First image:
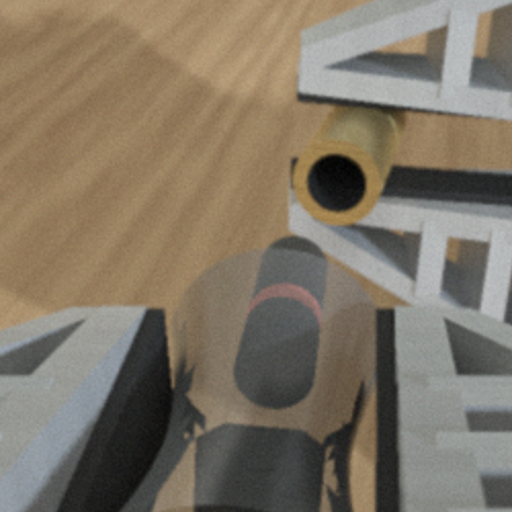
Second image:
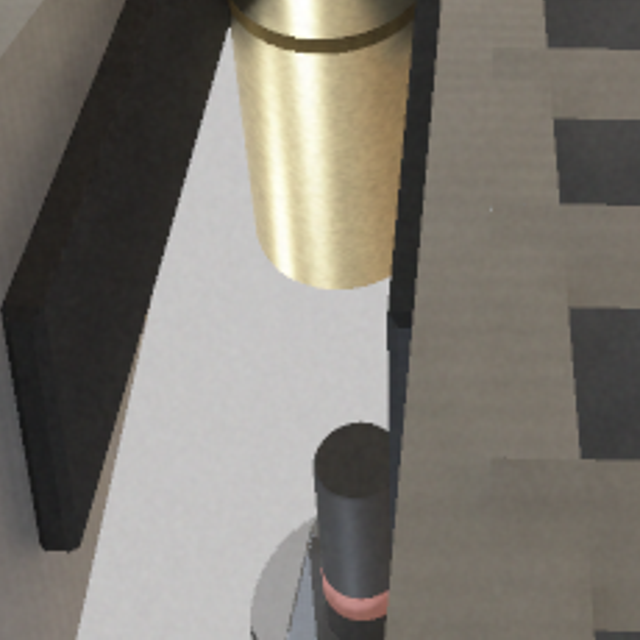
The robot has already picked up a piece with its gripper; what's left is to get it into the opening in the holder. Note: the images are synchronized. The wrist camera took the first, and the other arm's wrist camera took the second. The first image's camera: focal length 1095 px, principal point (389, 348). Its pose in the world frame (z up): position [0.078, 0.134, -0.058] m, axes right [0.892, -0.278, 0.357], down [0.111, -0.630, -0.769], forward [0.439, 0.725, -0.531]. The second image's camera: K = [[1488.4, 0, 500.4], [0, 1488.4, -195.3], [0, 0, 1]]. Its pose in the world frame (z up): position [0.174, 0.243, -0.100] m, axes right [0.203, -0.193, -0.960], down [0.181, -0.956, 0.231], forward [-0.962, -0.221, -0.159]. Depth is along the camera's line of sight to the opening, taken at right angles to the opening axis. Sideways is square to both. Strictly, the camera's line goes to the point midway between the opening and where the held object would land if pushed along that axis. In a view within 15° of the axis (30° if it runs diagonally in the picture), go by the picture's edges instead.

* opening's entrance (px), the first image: (336, 183)
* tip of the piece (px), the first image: (294, 265)
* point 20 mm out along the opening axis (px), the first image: (293, 267)
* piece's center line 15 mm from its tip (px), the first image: (275, 365)
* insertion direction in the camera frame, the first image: [0.11, -0.43, 0.90]
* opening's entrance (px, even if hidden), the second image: (344, 213)
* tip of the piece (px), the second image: (357, 459)
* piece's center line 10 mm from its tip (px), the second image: (365, 574)
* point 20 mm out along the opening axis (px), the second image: (361, 457)
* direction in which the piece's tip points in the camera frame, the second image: [0.01, -0.86, -0.51]
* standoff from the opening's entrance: 0.020 m
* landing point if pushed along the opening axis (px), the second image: (340, 214)
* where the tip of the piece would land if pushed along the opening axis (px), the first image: (337, 181)

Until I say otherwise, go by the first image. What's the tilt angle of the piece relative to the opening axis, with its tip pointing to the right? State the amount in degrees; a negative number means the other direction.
-6

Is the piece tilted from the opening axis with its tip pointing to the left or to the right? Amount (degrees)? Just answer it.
left, 6°

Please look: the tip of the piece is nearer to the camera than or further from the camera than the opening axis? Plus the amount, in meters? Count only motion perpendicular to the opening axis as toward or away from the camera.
0.000 m
